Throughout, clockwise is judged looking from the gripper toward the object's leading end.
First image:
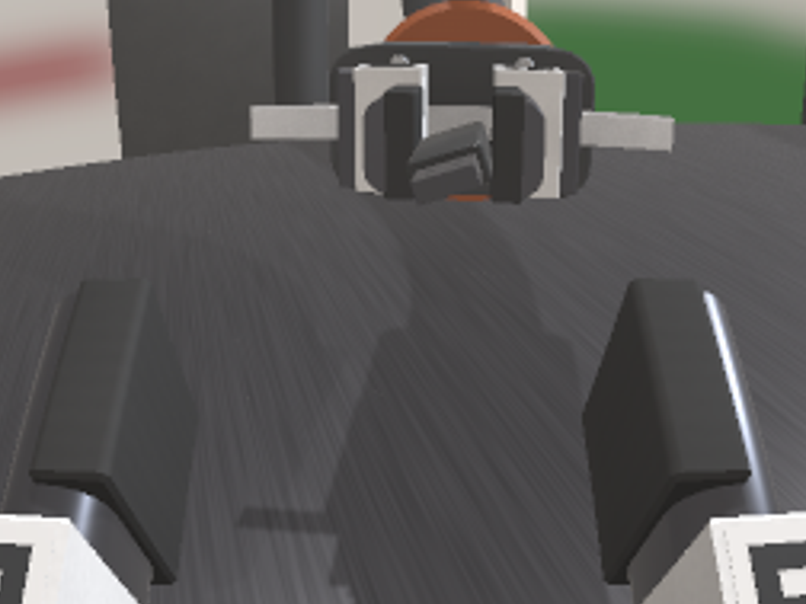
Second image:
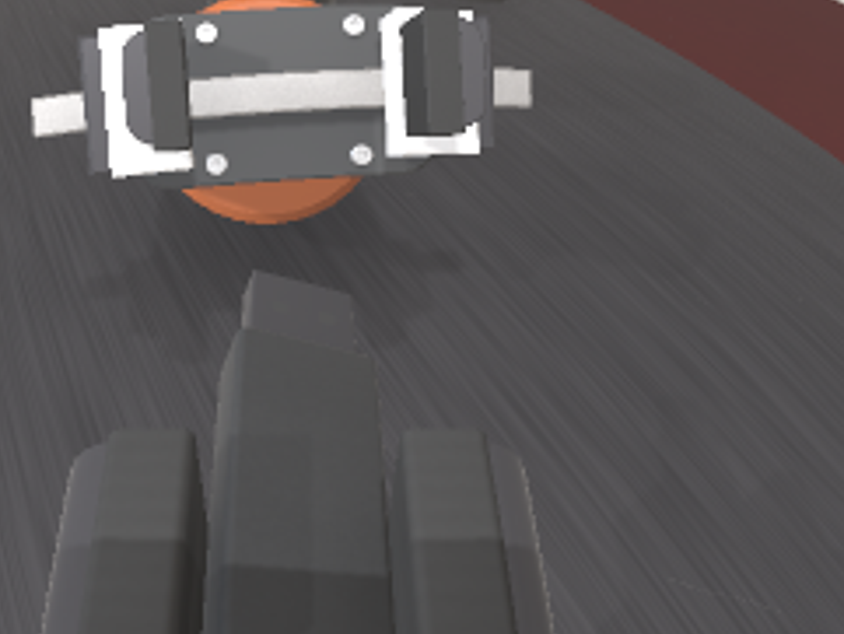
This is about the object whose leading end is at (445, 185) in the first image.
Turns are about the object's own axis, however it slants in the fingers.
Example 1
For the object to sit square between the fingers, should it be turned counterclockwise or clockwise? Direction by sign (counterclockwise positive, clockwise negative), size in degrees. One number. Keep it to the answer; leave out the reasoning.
+19

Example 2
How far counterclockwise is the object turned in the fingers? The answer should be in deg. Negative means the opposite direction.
-19
